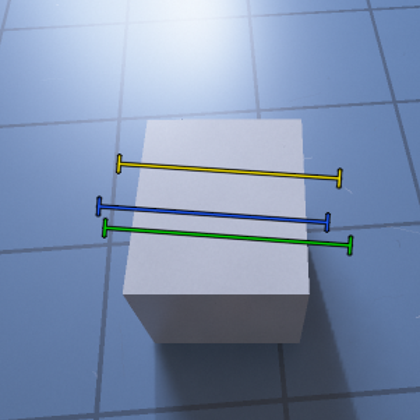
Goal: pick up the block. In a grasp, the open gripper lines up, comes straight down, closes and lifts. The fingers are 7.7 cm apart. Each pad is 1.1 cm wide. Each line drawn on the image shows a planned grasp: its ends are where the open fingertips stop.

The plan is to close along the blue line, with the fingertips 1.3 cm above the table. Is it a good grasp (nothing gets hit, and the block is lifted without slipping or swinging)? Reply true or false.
true
